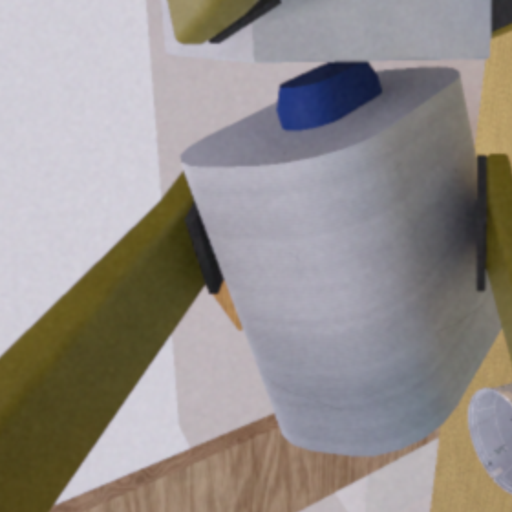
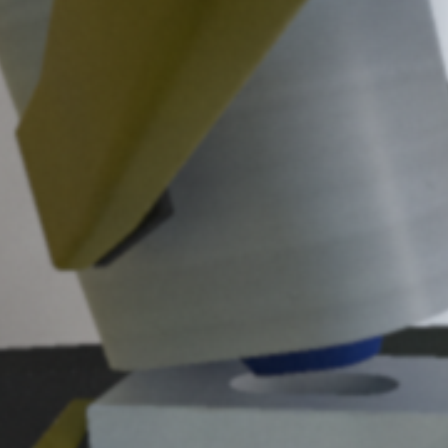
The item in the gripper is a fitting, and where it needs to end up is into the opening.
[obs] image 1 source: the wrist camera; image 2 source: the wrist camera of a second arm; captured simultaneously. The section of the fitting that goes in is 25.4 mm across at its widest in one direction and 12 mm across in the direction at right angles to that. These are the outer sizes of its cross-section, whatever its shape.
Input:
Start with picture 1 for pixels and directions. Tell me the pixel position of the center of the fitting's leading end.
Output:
(324, 71)
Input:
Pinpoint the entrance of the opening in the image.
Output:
(329, 57)
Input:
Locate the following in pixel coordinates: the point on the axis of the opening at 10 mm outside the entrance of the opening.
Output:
(331, 110)
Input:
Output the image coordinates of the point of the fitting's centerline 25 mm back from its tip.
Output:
(357, 189)
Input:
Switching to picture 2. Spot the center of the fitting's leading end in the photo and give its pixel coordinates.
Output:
(316, 362)
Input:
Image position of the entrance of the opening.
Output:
(315, 383)
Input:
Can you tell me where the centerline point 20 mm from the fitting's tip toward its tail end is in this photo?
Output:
(278, 236)
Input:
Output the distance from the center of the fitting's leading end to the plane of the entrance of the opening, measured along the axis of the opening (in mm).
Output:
2.7
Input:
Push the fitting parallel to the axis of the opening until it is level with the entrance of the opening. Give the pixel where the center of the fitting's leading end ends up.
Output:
(316, 379)
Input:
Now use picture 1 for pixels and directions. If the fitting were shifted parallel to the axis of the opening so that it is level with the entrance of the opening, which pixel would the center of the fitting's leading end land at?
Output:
(324, 57)
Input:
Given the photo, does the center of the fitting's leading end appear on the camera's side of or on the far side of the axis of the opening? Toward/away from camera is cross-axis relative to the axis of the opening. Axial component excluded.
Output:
Far side
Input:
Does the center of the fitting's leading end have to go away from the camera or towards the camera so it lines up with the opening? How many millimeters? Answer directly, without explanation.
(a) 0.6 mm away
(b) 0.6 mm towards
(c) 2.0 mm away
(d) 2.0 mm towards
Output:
d
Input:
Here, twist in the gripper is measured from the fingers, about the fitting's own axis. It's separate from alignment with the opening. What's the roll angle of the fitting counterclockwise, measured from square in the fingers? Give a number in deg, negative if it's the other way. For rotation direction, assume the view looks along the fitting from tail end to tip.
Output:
22
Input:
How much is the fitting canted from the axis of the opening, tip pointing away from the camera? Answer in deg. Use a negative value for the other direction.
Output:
-7
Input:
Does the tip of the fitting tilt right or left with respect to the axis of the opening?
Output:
Left
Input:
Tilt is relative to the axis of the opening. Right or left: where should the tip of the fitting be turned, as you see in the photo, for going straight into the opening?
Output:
right
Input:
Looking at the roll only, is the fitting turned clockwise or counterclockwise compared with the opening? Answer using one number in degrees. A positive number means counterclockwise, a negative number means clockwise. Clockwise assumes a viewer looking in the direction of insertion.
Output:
-22
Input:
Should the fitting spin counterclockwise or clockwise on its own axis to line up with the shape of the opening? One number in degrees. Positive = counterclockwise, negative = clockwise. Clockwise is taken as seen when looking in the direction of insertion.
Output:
22
